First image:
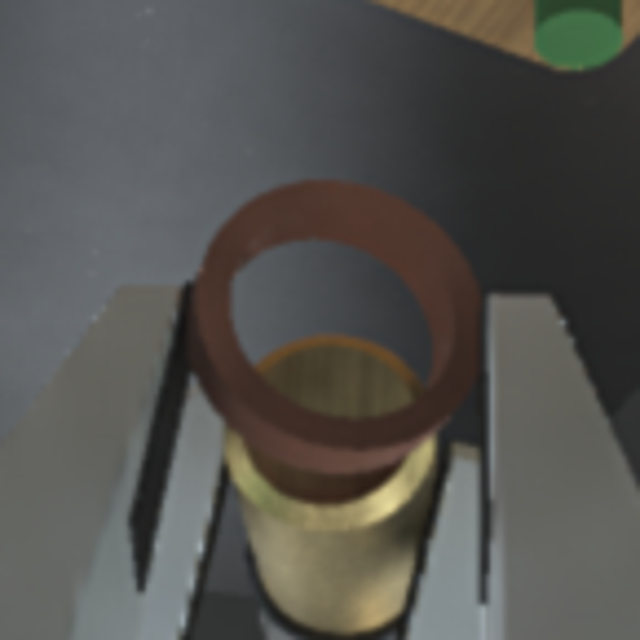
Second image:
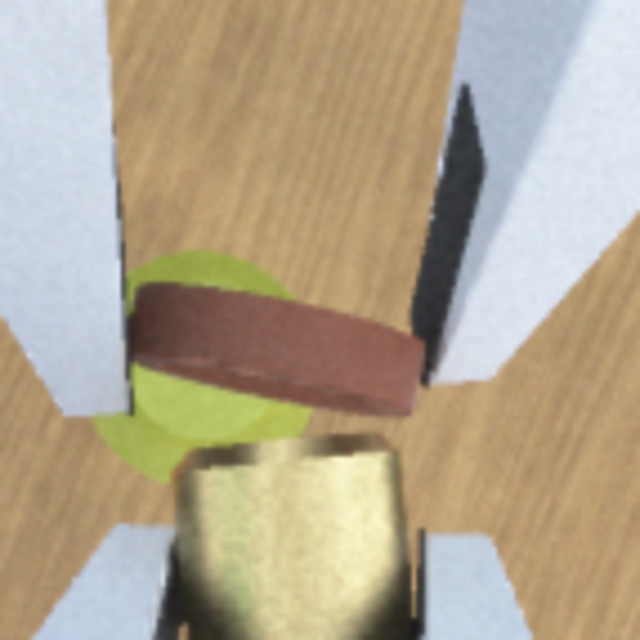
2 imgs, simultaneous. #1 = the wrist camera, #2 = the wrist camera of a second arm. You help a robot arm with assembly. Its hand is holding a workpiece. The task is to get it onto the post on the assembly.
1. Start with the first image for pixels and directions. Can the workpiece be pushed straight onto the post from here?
No. Swing the workpiece's tail end 17° left and 3° to the far side, pivoting on its leading end. Move the workpiece 0.8 mm left and 7.0 mm to the near side. Then push it straight on.
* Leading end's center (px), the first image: [326, 338]
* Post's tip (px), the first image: [328, 423]
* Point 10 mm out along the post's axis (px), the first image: [323, 384]
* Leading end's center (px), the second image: [267, 388]
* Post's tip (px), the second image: [283, 441]
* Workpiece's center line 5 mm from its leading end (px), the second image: [277, 337]
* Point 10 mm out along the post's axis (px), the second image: [273, 333]
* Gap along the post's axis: 5.4 mm
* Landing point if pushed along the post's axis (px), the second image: [272, 443]
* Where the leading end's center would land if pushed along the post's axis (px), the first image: [329, 360]
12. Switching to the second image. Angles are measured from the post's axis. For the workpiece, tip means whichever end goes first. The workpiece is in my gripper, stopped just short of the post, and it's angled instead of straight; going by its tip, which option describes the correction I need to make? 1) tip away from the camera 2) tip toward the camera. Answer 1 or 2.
1
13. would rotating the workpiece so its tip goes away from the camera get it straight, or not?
yes
